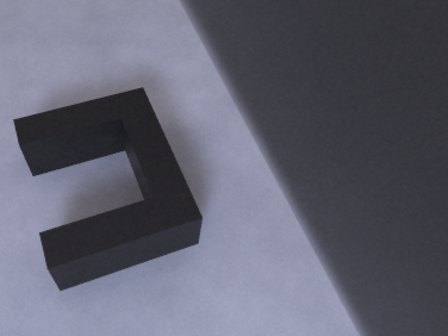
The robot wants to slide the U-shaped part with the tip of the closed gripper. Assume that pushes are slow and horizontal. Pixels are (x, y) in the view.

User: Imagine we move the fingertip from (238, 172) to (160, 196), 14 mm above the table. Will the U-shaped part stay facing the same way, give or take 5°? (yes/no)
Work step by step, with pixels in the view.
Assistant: In the view, it goes mostly left.
The center of mass is at (118, 177).
The push's line passes below the center of mass.
Pushing left, below the center of mass, turns it clockwise.
Answer: no
